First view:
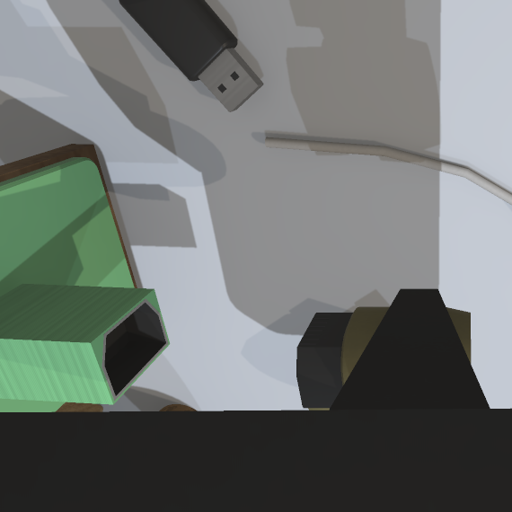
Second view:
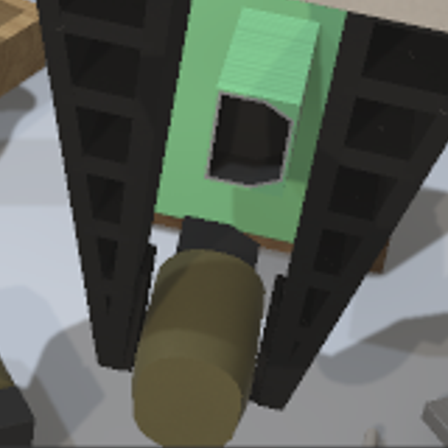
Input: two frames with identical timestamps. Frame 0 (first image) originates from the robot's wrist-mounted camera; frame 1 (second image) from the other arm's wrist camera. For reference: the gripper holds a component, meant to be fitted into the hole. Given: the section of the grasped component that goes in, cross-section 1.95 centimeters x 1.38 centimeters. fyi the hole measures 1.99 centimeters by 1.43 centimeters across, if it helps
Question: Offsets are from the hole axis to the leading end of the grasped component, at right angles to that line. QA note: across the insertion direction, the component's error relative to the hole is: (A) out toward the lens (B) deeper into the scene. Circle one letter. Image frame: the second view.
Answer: A
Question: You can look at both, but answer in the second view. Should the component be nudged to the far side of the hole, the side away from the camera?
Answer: Yes
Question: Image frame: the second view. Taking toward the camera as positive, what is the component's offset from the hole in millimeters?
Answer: 0.9 mm
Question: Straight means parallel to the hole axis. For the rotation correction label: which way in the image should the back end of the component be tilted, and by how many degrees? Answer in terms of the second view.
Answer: Left, 3°
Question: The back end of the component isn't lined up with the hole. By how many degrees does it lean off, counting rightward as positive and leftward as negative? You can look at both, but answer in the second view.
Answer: +3°
